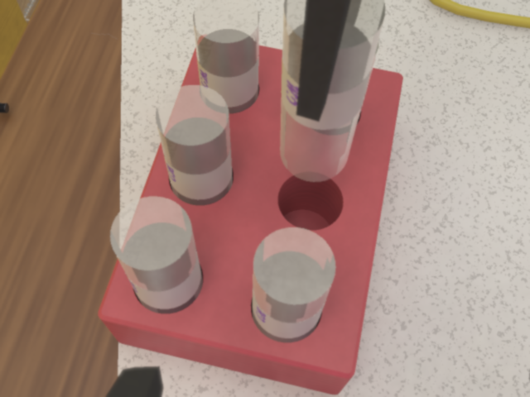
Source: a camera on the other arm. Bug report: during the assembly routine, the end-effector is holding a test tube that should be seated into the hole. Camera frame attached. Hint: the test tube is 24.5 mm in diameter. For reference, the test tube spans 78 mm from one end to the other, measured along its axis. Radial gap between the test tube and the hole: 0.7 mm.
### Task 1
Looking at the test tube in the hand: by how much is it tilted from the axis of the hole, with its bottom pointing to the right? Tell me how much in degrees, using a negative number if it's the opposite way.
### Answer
1

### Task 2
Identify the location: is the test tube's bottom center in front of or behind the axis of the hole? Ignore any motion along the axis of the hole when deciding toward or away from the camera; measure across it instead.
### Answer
Behind

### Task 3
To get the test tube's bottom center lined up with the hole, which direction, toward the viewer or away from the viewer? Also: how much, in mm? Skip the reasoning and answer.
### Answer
Toward, 6.3 mm

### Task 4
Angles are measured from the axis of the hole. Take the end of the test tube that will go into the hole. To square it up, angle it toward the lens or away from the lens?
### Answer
Toward the lens

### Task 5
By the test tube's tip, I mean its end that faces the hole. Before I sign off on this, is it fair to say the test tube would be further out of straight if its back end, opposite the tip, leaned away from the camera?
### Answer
No

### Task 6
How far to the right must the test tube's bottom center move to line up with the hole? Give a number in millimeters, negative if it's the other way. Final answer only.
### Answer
2.1

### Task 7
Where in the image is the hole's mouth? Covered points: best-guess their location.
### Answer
(310, 200)

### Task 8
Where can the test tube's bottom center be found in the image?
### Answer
(314, 151)

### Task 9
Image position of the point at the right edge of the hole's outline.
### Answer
(343, 206)

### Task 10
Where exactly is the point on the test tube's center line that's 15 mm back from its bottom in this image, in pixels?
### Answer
(316, 131)

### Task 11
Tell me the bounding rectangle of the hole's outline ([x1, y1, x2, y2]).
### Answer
[277, 171, 343, 230]

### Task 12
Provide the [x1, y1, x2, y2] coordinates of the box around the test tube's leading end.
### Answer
[283, 125, 344, 179]

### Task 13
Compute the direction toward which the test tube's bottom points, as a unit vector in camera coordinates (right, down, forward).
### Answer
[0.01, 0.37, 0.93]

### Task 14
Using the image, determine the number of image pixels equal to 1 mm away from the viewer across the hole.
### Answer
2.3

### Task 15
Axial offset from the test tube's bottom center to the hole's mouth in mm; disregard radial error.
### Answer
25.6 mm

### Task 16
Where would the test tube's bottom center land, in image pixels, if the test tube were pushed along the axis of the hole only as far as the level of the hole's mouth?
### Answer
(307, 185)

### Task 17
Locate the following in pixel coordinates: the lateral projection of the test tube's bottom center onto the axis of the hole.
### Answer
(317, 167)

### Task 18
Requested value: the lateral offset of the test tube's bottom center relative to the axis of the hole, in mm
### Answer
6.7 mm
